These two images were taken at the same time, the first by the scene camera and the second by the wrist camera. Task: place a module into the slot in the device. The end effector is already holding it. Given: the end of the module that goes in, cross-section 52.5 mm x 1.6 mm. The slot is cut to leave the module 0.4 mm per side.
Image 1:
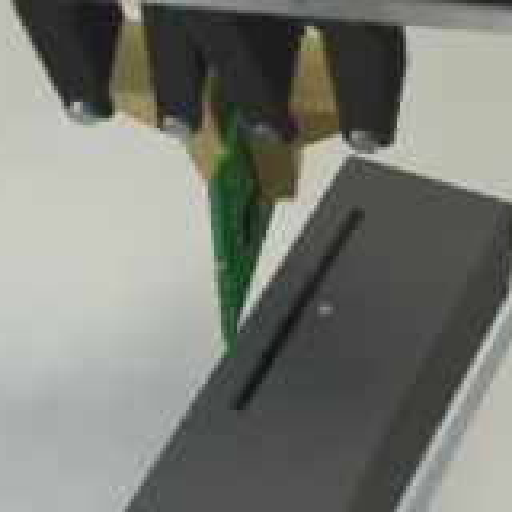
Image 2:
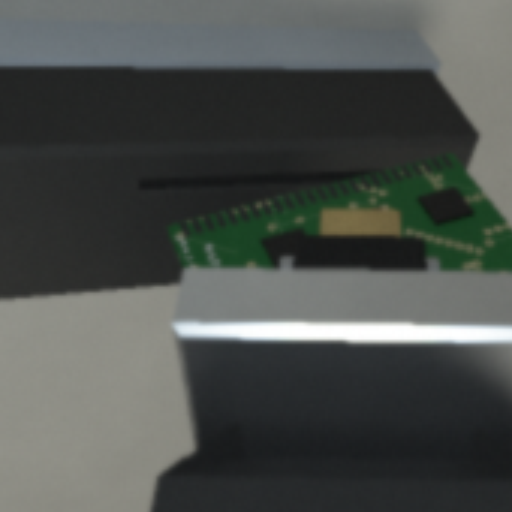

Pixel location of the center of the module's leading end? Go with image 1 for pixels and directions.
[261, 238]
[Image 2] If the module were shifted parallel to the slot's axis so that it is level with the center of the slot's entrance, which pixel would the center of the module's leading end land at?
[293, 146]
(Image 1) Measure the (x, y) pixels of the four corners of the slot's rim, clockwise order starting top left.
[354, 206], [366, 209], [244, 410], [232, 405]
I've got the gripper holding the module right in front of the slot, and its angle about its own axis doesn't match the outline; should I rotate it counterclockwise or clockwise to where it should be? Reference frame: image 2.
Rotate it 13° clockwise.
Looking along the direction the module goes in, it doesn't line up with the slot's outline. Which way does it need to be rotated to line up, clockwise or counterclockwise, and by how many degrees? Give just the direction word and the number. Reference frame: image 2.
clockwise 13
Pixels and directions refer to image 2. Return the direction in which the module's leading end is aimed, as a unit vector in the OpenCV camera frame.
[-0.39, -0.63, 0.67]
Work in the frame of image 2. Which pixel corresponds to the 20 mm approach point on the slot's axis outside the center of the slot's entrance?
[318, 252]
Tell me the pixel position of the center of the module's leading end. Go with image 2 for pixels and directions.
[316, 190]
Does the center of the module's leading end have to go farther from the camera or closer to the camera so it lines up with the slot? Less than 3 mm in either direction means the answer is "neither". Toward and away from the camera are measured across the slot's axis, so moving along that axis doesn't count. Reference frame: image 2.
farther
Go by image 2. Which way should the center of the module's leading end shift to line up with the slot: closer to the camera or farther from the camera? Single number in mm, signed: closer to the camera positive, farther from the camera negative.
-6.6
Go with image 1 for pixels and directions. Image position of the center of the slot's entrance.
[302, 303]
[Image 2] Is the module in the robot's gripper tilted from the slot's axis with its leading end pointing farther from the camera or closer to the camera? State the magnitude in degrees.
farther, 1 degree
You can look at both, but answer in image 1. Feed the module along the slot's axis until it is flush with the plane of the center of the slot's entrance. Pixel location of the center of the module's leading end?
[262, 289]
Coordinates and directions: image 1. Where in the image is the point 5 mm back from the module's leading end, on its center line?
[259, 216]
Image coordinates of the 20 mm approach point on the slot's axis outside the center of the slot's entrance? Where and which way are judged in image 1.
[301, 222]
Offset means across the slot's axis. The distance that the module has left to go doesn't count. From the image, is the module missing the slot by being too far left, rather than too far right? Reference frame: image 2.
No
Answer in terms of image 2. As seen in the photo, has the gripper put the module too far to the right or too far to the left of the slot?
It has put it too far to the right.
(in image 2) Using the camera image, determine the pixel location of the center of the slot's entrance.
[284, 180]
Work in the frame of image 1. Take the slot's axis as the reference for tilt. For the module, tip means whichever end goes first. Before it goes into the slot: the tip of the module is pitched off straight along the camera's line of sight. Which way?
Toward the lens
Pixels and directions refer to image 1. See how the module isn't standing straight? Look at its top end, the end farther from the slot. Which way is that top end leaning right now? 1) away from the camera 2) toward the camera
1
